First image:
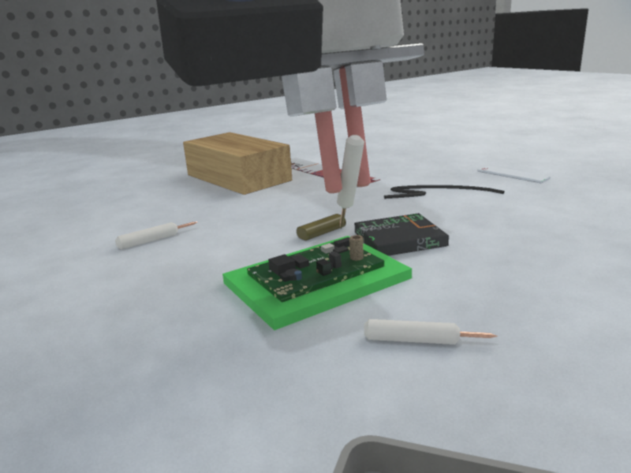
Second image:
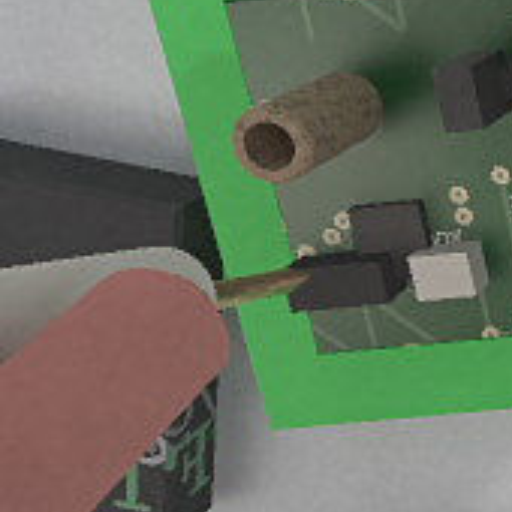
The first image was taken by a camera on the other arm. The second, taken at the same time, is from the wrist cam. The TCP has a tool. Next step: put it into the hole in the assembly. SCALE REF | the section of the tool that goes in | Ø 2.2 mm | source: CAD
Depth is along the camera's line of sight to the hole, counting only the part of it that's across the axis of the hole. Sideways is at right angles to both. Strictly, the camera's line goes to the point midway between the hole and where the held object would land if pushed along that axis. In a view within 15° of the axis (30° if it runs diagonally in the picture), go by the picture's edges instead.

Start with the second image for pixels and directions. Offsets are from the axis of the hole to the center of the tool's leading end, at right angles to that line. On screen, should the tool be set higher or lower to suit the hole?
higher
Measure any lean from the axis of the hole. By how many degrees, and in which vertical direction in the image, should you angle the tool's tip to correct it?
15.6° up
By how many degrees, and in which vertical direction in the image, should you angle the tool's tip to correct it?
15.6° up
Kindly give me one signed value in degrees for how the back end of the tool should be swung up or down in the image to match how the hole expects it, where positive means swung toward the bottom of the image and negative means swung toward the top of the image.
+15.6°
